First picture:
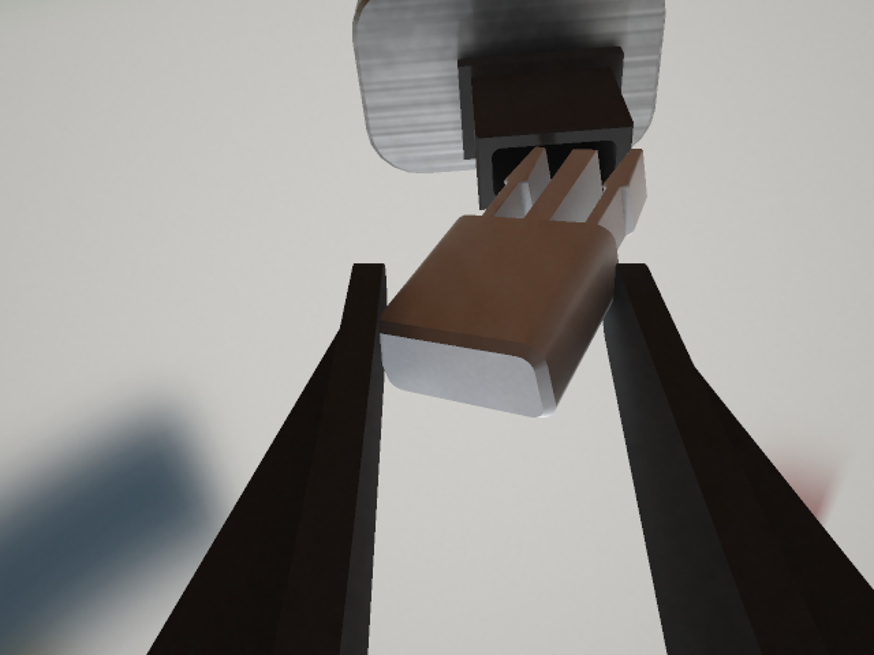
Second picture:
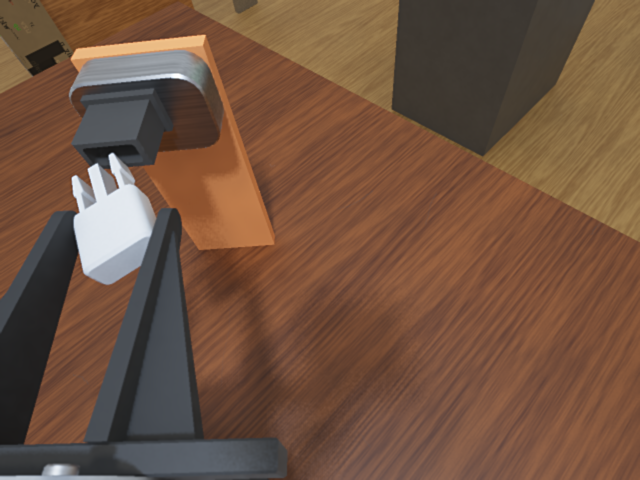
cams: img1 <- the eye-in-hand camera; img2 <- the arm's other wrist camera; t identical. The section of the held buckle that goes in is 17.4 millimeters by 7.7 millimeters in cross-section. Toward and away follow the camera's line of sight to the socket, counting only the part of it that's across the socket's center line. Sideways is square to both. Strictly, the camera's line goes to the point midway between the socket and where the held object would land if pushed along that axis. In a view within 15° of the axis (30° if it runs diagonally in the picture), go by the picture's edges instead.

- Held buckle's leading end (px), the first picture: (589, 172)
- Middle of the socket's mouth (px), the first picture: (553, 169)
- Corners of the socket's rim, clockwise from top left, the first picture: (491, 148), (617, 139), (613, 189), (493, 198)
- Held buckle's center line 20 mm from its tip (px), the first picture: (534, 255)
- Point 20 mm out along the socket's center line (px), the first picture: (571, 249)
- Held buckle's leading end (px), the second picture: (100, 172)
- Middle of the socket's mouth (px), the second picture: (113, 155)
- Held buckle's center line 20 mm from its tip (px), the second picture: (112, 210)
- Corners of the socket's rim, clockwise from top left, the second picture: (81, 148), (133, 143), (145, 161), (95, 166)
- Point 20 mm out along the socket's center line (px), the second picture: (96, 201)
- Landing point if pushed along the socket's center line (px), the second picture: (105, 161)
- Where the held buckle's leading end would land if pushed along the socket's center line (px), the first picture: (584, 153)
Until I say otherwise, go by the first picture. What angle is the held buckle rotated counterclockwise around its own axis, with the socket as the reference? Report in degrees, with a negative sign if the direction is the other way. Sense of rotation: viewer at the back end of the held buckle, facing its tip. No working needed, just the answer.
10
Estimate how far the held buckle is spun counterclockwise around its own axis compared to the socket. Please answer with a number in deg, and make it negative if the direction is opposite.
10
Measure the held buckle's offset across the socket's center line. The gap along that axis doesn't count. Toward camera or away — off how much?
1 mm toward the camera.
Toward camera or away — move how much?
1 mm away from the camera.
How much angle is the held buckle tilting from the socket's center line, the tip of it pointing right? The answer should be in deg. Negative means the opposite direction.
28
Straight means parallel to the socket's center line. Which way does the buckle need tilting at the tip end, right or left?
Left
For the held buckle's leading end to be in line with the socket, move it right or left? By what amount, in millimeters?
5 mm left
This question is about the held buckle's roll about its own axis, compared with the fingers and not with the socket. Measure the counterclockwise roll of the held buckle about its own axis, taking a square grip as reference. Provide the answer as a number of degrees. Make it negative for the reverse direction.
16
